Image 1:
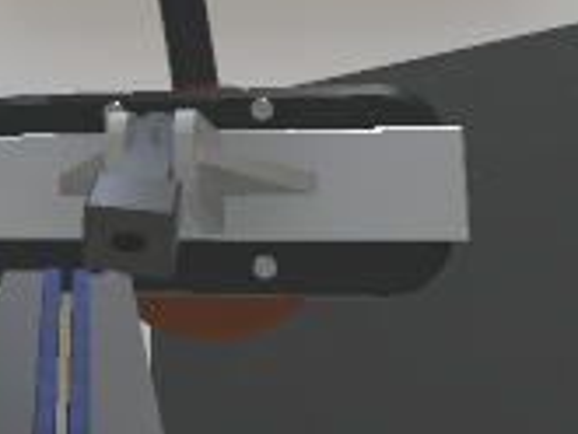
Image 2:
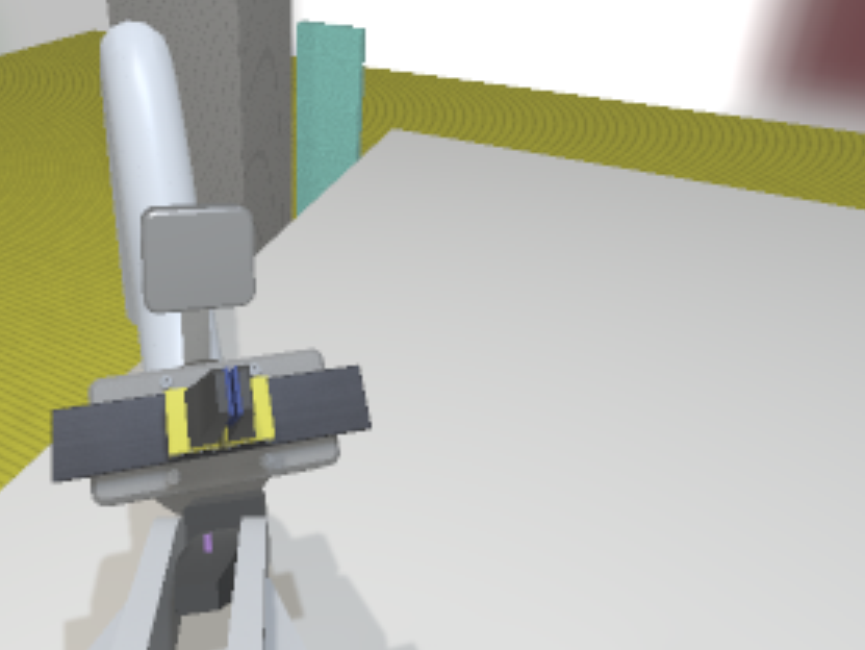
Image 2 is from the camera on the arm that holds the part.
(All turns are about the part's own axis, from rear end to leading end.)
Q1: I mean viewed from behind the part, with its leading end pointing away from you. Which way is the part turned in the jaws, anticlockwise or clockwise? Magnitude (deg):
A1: 7° anticlockwise
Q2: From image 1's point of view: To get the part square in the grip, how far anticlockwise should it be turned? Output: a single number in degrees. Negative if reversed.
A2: +7
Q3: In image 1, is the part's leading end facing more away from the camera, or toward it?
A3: Toward
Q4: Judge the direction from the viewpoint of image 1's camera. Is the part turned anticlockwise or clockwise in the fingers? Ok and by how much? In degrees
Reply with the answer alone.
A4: 7° clockwise
